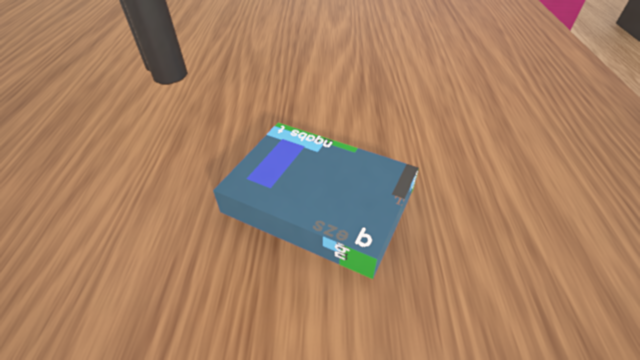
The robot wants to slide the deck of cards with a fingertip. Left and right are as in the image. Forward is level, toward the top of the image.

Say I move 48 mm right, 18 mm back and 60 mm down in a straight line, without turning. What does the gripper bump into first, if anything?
The deck of cards
